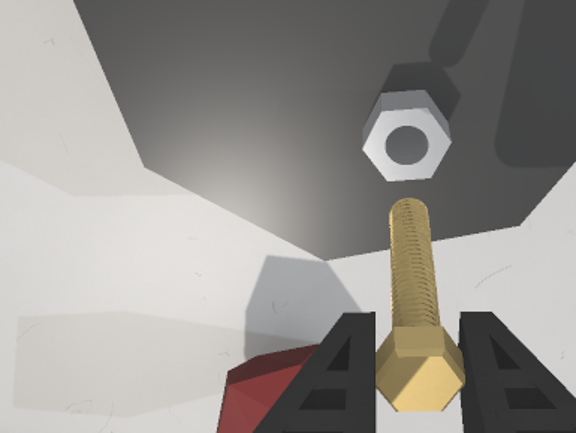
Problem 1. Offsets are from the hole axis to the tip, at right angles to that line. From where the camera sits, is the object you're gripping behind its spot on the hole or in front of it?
Behind

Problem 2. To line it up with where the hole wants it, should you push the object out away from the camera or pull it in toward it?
Pull in
